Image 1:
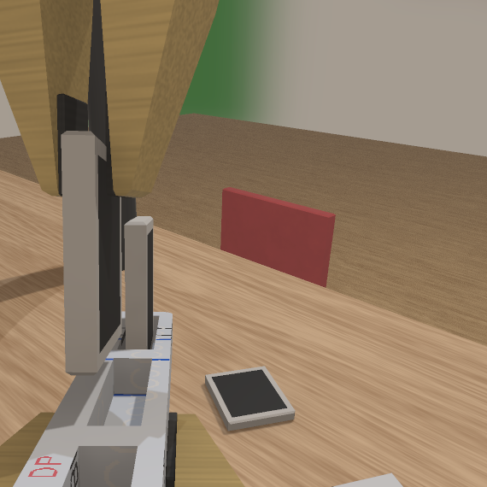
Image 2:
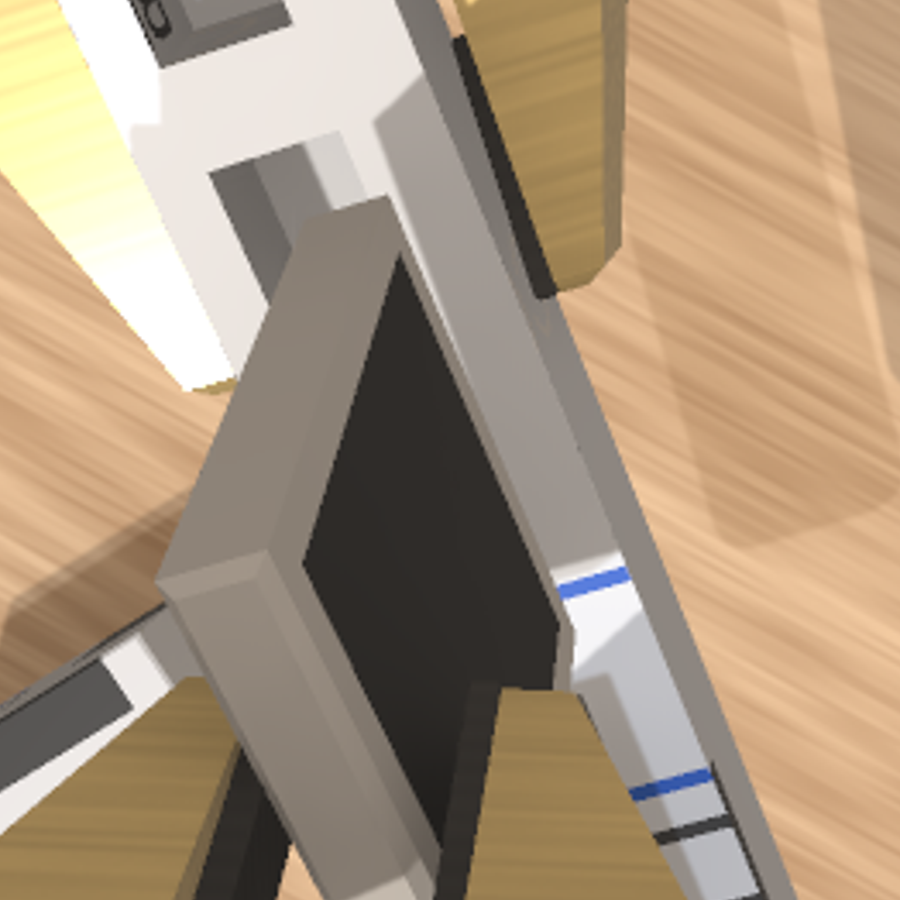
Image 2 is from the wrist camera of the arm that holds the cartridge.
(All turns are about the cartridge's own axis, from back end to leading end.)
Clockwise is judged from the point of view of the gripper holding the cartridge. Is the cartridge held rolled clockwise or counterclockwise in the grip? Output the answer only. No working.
Counterclockwise
